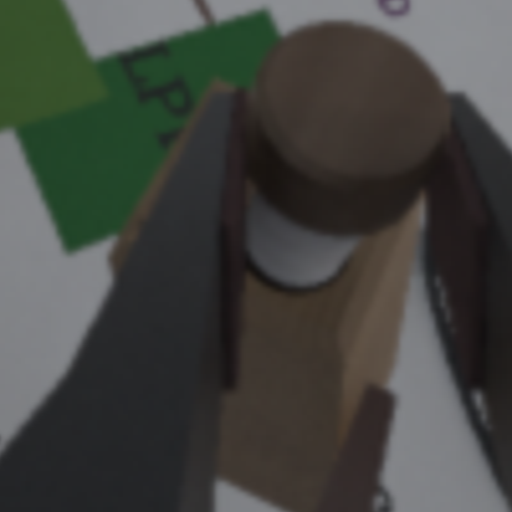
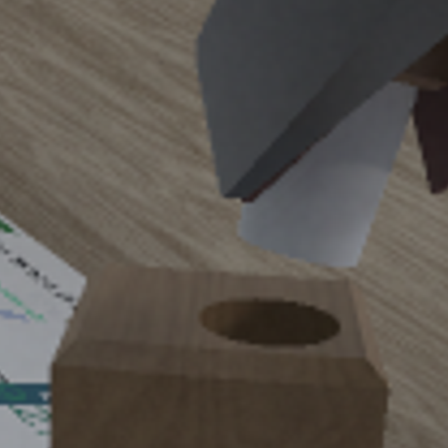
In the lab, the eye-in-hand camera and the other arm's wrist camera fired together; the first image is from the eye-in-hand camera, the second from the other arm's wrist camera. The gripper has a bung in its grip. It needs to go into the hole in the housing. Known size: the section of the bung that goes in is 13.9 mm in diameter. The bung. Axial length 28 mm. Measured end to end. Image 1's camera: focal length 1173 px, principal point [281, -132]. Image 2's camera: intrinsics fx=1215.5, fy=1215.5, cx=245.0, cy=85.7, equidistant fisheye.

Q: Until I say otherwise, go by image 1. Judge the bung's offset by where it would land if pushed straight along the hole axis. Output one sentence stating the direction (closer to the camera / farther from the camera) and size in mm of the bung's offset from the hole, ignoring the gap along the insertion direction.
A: The bung is 4 mm closer to the camera.
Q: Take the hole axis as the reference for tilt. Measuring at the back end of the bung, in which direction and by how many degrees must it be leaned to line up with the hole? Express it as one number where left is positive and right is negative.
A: +11°
